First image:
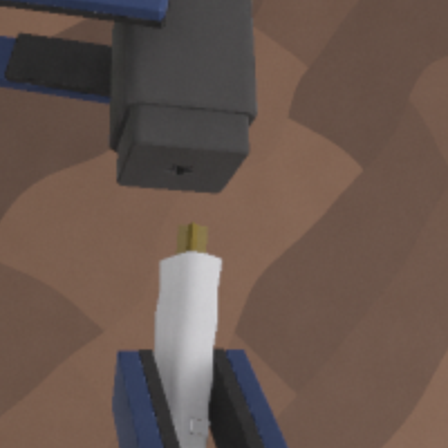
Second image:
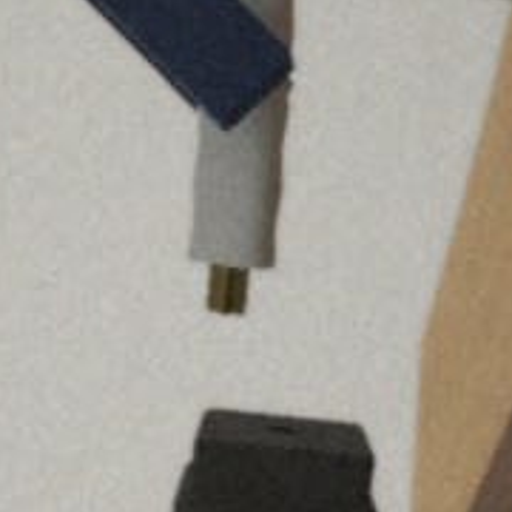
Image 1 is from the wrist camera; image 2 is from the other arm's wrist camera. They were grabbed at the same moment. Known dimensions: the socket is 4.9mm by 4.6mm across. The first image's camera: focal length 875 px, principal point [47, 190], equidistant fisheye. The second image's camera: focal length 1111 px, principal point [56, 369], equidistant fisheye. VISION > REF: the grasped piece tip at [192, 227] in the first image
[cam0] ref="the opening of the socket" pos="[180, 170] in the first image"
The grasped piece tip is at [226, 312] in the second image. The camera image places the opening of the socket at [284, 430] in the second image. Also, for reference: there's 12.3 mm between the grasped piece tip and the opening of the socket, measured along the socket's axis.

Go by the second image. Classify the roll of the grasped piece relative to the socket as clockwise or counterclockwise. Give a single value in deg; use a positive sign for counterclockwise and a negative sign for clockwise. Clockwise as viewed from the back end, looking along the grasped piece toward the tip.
-24

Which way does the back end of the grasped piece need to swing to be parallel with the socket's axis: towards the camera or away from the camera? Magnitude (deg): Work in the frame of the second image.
Away, 4 degrees

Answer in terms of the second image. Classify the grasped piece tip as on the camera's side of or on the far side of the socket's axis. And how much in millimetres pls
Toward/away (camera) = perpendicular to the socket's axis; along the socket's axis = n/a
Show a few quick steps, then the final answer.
The second image: tip at [226, 312], socket at [284, 430]
The first image: tip at [192, 227], socket at [180, 170]
Let g be the gap along the axis, d the offset away from the second image's camera, and s the offset to the right in the second image
s ≈ -7.7 mm
In the second image it looks 12.1 mm out along the axis: 0.98 g + 0.19 d + 0.01 s = 12.1
In the first image it looks 2.0 mm across the axis (right is positive): 0.98 d - 0.21 s = 2.0
Solving: g = 12.3 mm, d = 0.4 mm
=> Far side, 0.4 mm

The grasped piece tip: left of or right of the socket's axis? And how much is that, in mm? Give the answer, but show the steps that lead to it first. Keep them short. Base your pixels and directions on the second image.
Tip at [226, 312], socket at [284, 430]
Gap along the axis ≈ 12.3 mm
Pushed straight in, it lands at [215, 421]
Its miss has a component of 69.4 px left
Scale that way ≈ 8.98 px/mm
Offset = 69.4 / 8.98 = 7.7 mm
=> Left, 7.7 mm
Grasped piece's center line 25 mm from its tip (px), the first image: [179, 391]
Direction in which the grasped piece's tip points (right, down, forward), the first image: [0.12, -0.93, 0.35]
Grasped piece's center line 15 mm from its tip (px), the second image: [238, 175]
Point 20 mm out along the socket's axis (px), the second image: [303, 249]
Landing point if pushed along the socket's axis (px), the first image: [192, 152]

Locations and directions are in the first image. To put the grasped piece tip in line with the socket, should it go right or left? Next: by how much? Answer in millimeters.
Left, 2.1 mm

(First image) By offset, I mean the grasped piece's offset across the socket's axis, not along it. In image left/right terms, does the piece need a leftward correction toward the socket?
Yes
